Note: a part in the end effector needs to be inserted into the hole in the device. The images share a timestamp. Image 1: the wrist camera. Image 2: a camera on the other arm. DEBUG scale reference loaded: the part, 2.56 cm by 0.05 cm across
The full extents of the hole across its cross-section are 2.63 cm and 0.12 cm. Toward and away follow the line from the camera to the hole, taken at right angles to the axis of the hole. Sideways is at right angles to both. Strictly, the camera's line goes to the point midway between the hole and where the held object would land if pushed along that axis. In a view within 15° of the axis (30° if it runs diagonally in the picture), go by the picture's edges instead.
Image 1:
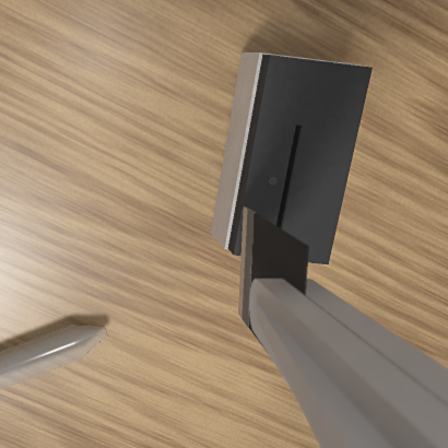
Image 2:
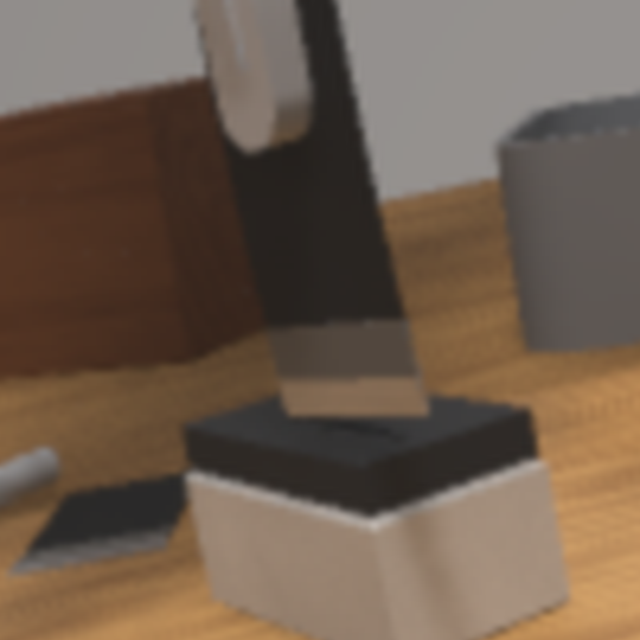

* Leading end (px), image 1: (241, 261)
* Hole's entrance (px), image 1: (287, 182)
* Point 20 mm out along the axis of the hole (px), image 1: (318, 199)
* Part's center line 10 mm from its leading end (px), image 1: (251, 271)
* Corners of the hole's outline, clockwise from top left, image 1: (296, 125), (301, 125), (279, 236), (274, 236)
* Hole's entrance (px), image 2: (347, 425)
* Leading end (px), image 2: (355, 415)
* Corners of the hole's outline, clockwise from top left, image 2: (291, 416), (299, 414), (410, 434), (401, 437)
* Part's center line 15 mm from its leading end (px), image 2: (321, 278)
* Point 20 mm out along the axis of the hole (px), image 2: (318, 258)
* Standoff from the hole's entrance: 5.5 mm
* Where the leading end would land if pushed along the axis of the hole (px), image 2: (364, 464)
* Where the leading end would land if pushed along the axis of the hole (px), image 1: (236, 254)

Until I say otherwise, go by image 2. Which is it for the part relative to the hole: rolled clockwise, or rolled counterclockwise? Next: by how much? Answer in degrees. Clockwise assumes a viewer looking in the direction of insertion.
6.5° counterclockwise

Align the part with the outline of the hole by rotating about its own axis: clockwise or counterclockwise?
Clockwise

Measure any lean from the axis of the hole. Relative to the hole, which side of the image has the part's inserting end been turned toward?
Right

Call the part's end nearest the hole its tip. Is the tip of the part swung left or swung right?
It's swung right.

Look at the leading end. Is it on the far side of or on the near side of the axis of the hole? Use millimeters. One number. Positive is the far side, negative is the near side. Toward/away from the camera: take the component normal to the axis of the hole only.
-20.7

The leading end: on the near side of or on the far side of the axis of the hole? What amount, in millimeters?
20.7 mm to the near side

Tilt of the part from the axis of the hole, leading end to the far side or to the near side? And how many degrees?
2.0° to the near side

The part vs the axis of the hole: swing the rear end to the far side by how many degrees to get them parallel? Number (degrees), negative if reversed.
-2.0

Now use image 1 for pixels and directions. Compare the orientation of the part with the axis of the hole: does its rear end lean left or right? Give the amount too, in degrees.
2.2° left

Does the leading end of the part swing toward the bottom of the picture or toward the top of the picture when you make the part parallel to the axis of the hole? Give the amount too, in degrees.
4.0° up
